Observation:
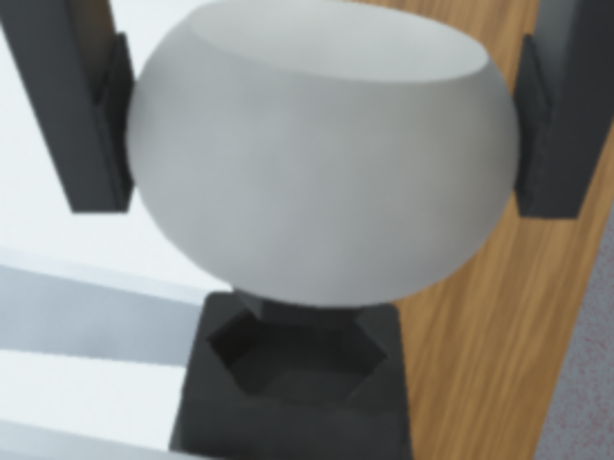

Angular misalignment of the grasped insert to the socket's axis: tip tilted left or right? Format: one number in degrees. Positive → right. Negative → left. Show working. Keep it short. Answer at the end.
Tip at x=302, y=285
30 mm back along its center line: x=333, y=68
If it were straight, that would be at x=317, y=66
The difference has a component of 16.0 px right
At about 8.56 px/mm, that's 16.0 / 8.56 = 1.9 mm
Its tail end leans asin(1.9 / 30) = 4° that way, so its tip points left
Final answer: -4
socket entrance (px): x=298, y=345
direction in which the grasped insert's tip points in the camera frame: [-0.13, 0.90, 0.41]
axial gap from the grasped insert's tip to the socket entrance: 11.0 mm
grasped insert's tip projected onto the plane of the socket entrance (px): x=298, y=354
